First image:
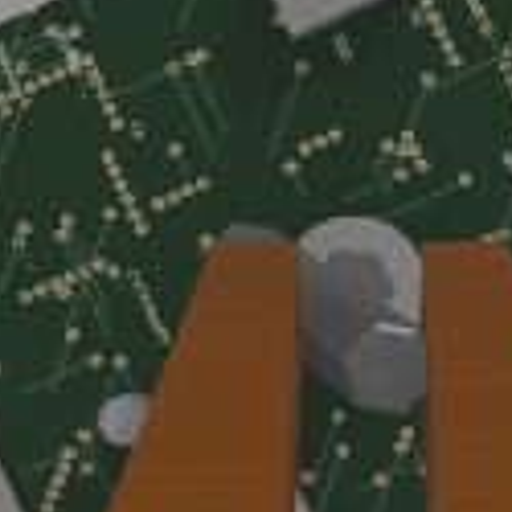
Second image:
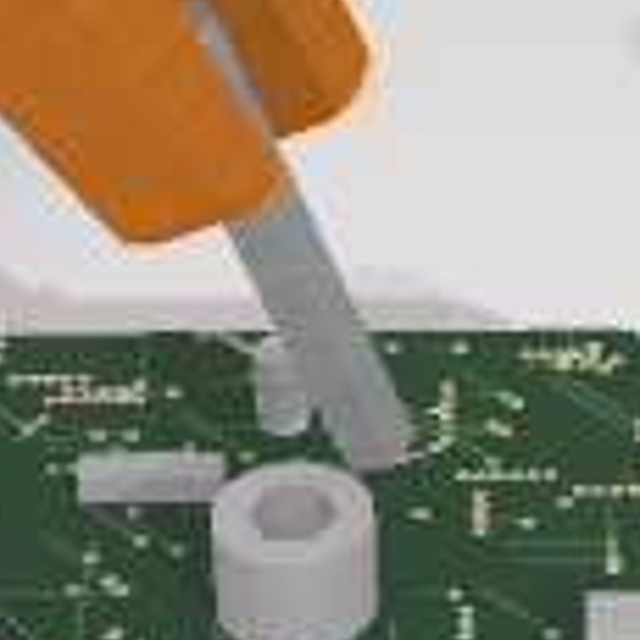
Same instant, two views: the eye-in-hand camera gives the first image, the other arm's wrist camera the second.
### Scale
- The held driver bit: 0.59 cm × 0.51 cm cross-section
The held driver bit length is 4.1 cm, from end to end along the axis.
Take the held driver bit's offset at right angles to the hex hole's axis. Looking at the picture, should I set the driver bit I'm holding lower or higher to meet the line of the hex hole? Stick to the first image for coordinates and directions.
lower
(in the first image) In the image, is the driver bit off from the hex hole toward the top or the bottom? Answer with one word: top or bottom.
top
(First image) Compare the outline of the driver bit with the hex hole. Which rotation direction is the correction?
Counterclockwise
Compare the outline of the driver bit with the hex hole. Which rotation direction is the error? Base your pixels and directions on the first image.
Clockwise
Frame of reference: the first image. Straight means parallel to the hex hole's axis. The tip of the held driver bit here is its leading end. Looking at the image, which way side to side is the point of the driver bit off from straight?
Left
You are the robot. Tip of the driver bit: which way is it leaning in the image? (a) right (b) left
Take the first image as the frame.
b
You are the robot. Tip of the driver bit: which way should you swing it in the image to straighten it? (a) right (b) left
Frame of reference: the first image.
a
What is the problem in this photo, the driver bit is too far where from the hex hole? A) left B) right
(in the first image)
A
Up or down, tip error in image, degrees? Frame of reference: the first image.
Up 9°
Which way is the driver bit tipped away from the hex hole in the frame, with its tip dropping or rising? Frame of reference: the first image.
rising
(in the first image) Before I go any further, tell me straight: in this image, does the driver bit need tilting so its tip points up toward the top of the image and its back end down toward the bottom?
No
